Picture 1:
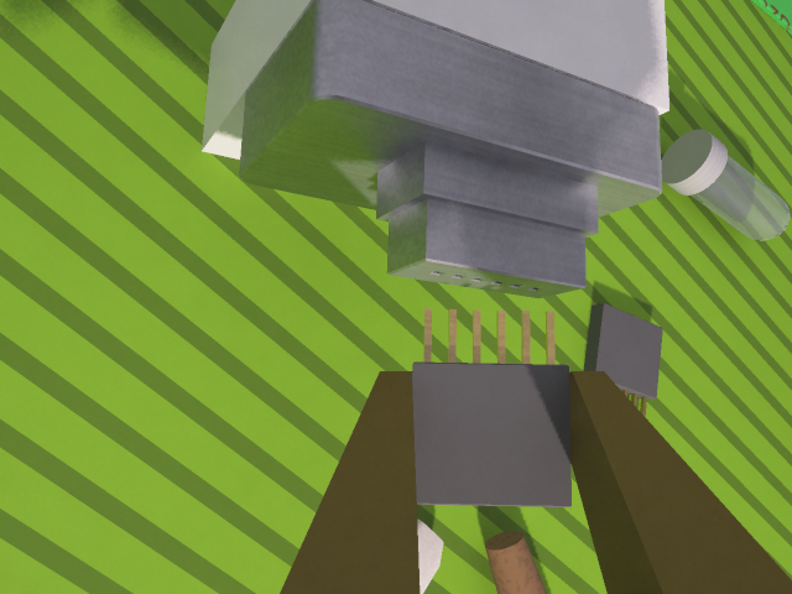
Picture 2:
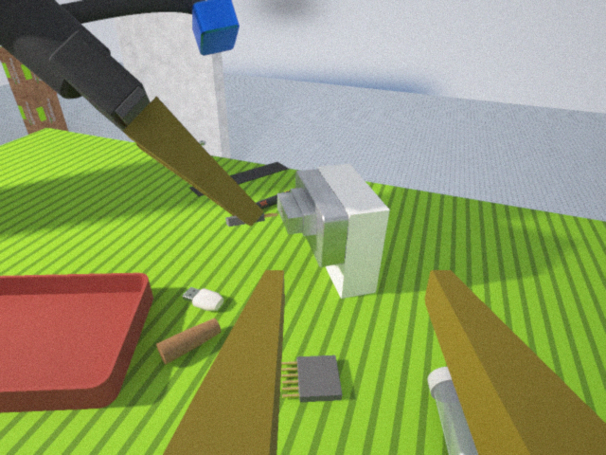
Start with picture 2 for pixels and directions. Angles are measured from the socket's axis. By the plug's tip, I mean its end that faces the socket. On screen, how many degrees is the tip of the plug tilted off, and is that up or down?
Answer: 2°, up
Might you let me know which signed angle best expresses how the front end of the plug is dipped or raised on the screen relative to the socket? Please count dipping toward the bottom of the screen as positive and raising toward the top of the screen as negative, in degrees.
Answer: -2°
